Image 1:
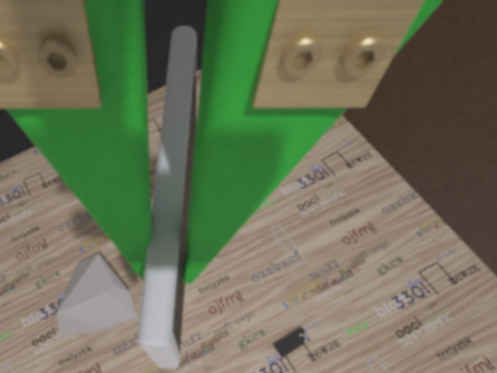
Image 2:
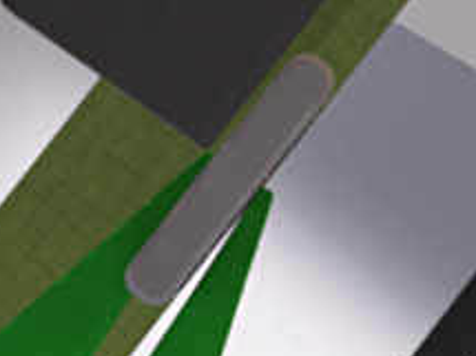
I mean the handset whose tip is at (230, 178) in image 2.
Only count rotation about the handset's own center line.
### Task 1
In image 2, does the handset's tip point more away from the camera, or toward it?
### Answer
toward
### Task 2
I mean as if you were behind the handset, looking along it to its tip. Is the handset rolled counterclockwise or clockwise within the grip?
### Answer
counterclockwise
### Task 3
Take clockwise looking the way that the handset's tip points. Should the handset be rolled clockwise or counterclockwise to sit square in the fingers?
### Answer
clockwise
